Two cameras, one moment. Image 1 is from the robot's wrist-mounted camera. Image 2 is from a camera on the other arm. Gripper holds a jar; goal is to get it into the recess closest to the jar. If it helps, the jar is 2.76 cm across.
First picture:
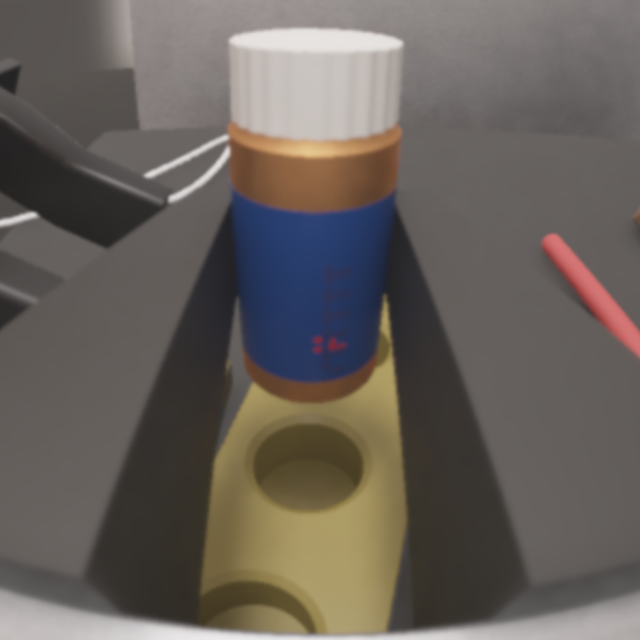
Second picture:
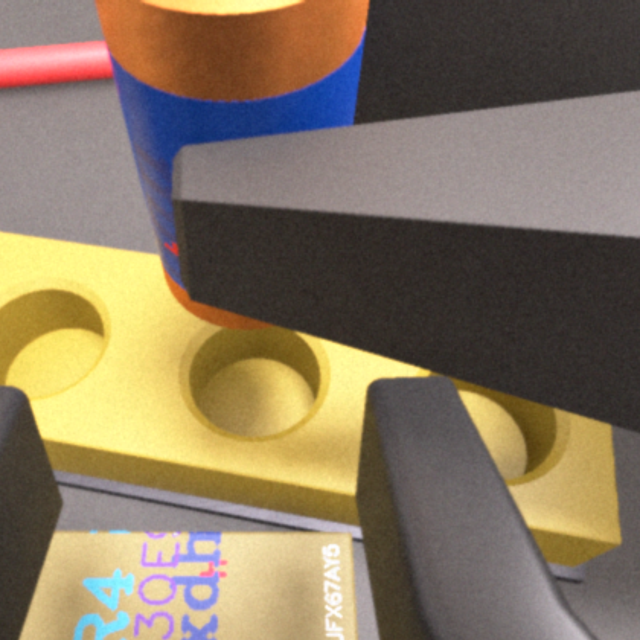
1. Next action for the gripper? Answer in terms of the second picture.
It's lined up and straight, so push it straight in.
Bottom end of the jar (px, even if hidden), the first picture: (310, 361)
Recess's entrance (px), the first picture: (308, 460)
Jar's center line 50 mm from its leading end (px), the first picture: (314, 126)
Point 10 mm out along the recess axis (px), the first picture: (308, 437)
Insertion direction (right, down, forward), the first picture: [-0.01, 0.87, 0.49]
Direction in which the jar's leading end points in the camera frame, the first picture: [-0.01, 0.87, 0.49]
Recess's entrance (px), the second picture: (254, 371)
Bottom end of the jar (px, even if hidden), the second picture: (248, 265)
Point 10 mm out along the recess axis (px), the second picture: (253, 347)
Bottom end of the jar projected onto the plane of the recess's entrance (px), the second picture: (254, 371)
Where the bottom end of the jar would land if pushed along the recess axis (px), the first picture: (308, 460)
